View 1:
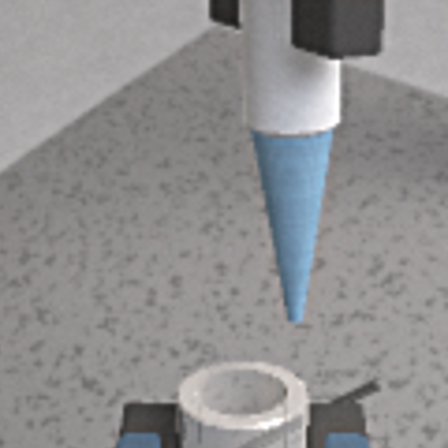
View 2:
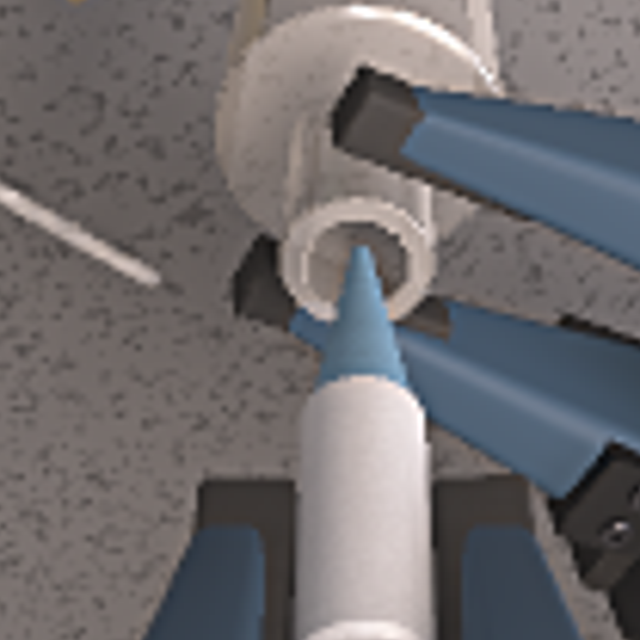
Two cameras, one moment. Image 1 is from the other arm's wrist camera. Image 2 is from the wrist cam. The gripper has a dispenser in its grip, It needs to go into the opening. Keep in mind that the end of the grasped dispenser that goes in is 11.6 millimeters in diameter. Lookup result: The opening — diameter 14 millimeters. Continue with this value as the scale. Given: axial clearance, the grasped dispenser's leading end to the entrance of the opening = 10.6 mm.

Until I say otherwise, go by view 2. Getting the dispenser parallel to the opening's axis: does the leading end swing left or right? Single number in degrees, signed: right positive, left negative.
1
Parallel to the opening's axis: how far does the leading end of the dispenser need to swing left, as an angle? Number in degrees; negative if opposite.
-1
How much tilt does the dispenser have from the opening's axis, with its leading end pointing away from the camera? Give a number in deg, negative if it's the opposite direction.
-2
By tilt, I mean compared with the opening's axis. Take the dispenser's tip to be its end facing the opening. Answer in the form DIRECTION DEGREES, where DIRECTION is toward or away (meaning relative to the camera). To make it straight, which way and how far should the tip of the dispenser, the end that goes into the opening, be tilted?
away 2
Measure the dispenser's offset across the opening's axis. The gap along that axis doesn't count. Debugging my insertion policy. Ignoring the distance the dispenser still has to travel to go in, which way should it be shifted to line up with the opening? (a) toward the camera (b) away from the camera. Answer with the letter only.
b
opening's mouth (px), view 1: (242, 391)
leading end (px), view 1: (294, 319)
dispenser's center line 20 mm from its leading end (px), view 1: (293, 196)
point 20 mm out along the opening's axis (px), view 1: (240, 272)
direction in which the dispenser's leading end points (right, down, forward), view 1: [0.03, 0.89, 0.46]
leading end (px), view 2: (360, 253)
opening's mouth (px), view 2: (356, 266)
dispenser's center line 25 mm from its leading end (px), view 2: (361, 384)
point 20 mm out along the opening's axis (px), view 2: (354, 357)
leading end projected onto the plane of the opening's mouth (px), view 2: (361, 208)
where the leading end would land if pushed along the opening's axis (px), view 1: (293, 380)
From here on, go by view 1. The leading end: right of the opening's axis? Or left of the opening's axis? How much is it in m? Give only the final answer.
0.0080 m right
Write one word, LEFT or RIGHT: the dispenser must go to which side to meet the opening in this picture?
LEFT
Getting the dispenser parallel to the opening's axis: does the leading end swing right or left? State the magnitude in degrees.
2 deg left
